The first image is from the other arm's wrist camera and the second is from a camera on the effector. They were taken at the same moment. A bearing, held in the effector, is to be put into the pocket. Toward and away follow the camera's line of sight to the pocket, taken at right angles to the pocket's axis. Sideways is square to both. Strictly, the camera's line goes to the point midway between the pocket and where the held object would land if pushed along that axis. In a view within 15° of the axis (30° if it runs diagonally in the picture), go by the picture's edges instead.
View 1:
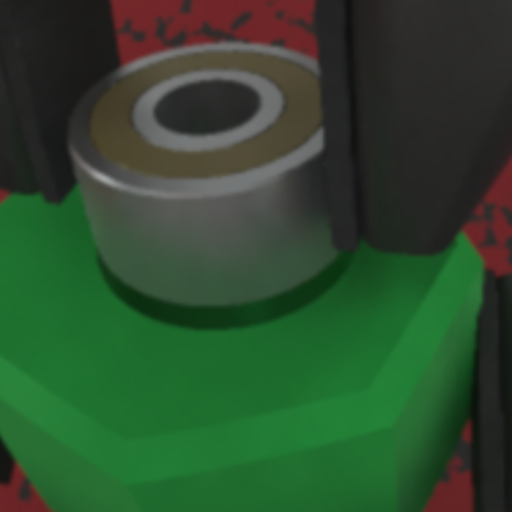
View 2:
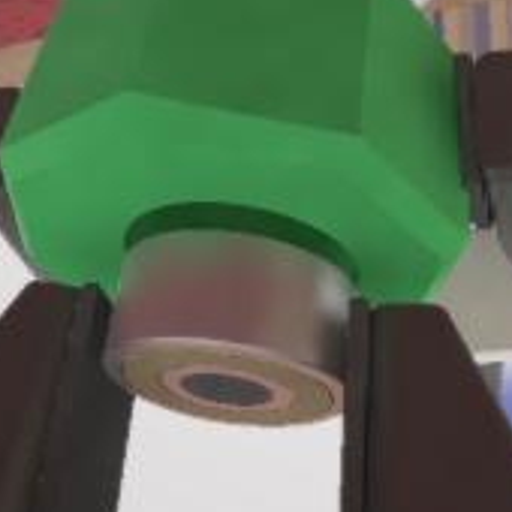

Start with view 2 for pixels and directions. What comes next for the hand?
It's lined up and straight, so guide it straight in.
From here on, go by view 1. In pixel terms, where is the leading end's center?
(224, 209)
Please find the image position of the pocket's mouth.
(226, 231)
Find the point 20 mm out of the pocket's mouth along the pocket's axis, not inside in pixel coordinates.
(197, 47)
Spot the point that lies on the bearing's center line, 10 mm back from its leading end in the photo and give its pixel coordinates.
(209, 121)
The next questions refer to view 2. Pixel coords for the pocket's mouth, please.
(240, 267)
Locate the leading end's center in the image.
(239, 290)
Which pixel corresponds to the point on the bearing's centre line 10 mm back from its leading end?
(228, 376)
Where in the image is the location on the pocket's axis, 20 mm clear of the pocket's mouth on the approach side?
(218, 440)
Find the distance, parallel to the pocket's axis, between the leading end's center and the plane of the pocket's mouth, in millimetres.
2.9 mm
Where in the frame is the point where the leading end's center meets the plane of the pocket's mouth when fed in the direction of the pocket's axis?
(242, 267)
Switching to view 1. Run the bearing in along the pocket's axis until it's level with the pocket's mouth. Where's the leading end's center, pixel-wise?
(228, 232)
